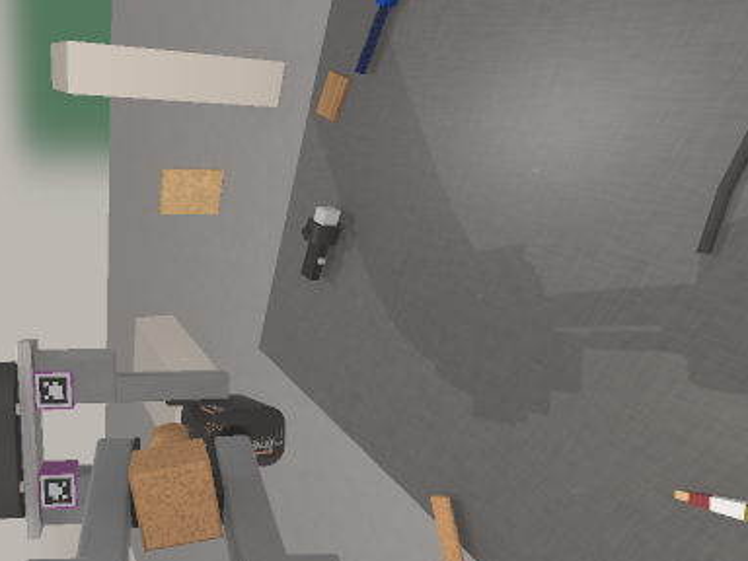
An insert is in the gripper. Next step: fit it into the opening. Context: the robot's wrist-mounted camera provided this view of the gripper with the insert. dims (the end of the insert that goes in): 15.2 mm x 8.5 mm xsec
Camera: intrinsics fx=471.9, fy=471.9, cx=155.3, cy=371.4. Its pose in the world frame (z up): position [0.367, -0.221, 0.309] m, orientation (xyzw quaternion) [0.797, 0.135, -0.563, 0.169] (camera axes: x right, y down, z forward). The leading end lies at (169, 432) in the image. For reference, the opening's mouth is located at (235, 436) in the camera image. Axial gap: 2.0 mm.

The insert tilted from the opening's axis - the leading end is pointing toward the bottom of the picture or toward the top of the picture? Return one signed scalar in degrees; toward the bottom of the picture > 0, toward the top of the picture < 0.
0
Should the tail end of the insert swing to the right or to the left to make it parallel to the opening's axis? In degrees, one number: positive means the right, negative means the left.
17
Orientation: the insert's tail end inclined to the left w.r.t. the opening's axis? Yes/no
Yes
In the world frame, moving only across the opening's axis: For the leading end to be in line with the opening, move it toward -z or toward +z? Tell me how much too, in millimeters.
-z, 30.5 mm
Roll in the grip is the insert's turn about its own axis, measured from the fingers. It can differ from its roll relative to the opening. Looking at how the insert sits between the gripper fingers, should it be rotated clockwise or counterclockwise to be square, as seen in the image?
Clockwise
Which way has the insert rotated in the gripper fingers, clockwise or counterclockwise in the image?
Counterclockwise
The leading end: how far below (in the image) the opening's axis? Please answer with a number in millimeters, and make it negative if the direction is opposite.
-4.5
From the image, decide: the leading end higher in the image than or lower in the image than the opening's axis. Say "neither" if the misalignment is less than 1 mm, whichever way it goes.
Higher
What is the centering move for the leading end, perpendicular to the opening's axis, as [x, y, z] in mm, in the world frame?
[3.1, -6.1, -30.5]
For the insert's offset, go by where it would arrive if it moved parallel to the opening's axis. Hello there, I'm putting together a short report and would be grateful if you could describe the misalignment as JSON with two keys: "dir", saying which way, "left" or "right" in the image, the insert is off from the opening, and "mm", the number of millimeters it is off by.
{"dir": "left", "mm": 31.0}
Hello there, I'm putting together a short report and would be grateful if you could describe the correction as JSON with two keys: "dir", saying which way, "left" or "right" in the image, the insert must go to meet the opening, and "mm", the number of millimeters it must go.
{"dir": "right", "mm": 31.0}
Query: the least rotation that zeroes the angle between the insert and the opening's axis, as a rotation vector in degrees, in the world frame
[-5, 16, -1]
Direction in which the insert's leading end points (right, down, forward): [0.00, -0.14, 0.99]
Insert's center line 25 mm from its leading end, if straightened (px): (190, 450)
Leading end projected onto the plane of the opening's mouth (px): (167, 431)
